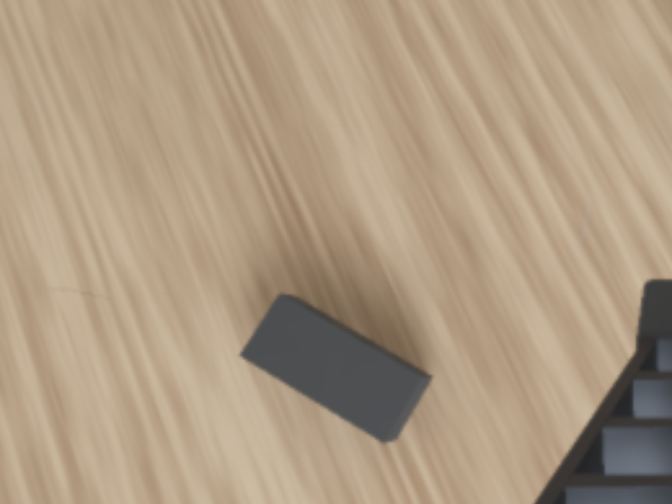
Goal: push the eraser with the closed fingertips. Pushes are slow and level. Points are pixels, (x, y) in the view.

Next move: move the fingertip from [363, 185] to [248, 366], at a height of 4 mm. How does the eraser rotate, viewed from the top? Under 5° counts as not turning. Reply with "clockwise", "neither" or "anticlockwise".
anticlockwise

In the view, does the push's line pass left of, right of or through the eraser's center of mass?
Left of it

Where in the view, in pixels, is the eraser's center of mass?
[337, 366]

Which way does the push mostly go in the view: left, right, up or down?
down
